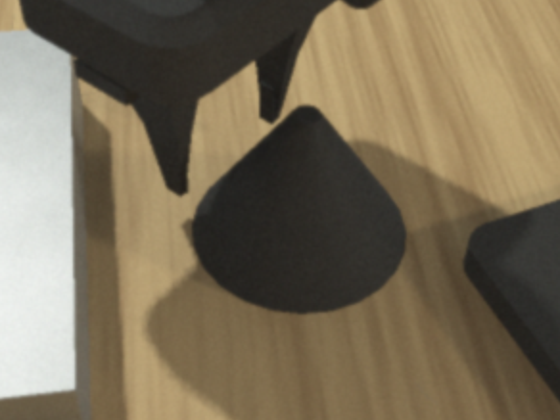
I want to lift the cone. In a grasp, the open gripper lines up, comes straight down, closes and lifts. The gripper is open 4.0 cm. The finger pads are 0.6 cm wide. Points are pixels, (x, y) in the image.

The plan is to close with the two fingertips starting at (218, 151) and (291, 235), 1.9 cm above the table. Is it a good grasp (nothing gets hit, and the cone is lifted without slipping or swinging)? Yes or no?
No
